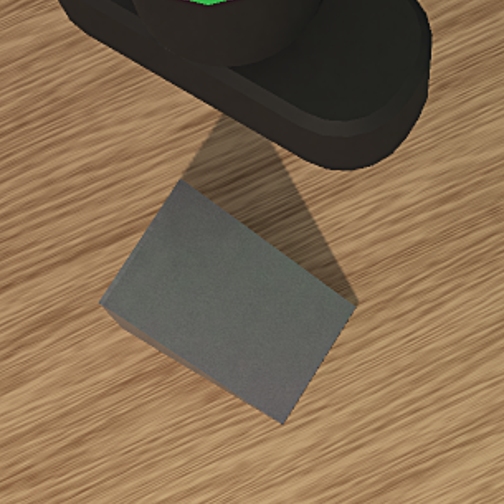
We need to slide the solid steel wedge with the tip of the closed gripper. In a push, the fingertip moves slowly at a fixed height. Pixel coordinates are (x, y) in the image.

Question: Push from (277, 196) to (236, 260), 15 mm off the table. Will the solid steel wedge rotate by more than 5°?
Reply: No.
